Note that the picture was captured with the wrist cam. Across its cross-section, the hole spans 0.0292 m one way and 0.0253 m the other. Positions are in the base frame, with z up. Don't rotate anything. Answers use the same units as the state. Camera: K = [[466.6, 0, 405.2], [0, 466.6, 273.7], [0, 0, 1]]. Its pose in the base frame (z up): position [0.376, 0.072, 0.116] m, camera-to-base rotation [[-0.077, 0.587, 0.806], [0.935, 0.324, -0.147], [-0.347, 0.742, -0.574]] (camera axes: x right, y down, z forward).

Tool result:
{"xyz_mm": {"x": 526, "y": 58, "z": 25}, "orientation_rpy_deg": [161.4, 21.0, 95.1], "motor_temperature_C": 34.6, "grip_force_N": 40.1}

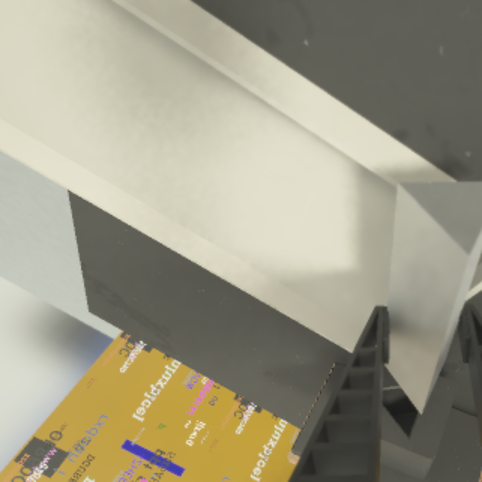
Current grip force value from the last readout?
40.1 N
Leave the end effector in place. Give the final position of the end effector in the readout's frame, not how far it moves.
{"x": 526, "y": 58, "z": 25}
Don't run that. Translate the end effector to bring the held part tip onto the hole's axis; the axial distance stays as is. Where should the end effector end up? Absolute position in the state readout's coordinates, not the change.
{"x": 526, "y": 54, "z": 22}
